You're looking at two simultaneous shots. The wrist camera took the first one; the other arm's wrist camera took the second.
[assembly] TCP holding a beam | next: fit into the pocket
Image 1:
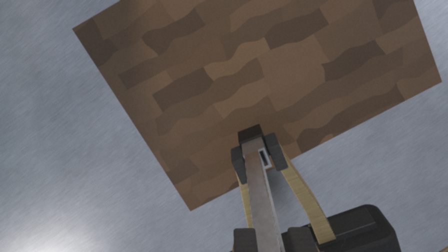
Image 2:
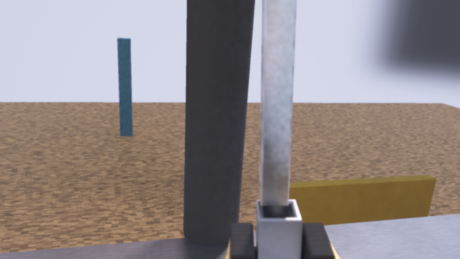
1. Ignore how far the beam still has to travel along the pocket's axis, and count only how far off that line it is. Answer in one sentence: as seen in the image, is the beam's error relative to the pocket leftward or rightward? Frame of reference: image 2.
Its error is leftward.
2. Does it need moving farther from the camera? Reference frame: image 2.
No.
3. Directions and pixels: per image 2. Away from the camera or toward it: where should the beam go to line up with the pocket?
Toward it
